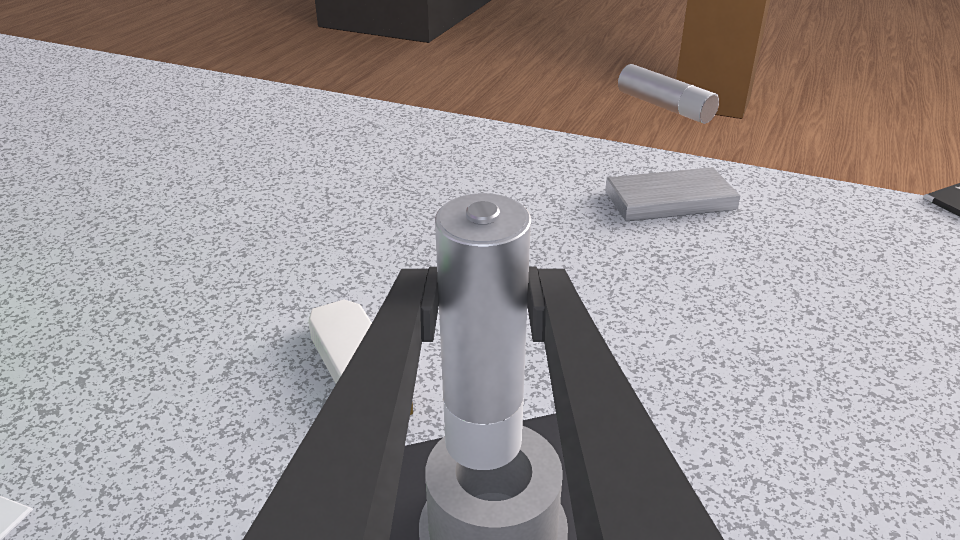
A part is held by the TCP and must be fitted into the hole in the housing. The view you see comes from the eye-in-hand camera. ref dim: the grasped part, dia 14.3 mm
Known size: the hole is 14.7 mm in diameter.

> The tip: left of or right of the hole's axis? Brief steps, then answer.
Tip at (483, 440), hole at (493, 470)
Gap along the axis ≈ 7.3 mm
Pushed straight in, it lands at (483, 467)
Its miss has a component of 10.5 px left
Scale that way ≈ 5.21 px/mm
Offset = 10.5 / 5.21 = 2.0 mm
=> left

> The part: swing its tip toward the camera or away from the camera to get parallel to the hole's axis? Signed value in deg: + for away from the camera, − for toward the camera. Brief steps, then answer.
Tip at (483, 440)
50 mm back along its center line: (482, 216)
If it were straight, that would be at (483, 209)
The difference has a component of 7.1 px toward the camera
At about 3.4 px/mm, that's 7.1 / 3.4 = 2.1 mm
Its top leans asin(2.1 / 50) = 2° that way, so its tip points away from the camera
=> -2

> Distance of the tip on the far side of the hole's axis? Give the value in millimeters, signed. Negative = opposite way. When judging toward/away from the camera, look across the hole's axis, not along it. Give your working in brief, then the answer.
Tip at (483, 440), hole at (493, 470)
Gap along the axis ≈ 7.3 mm
Pushed straight in, it lands at (483, 467)
Its miss has a component of 2.8 px away from the camera
Scale that way ≈ 4.04 px/mm
Offset = 2.8 / 4.04 = 0.7 mm
=> 0.7
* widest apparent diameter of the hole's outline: 77 px
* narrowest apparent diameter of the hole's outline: 59 px
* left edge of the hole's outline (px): (455, 469)
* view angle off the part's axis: 41 deg
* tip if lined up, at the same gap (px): (494, 443)
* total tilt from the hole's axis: 2 deg
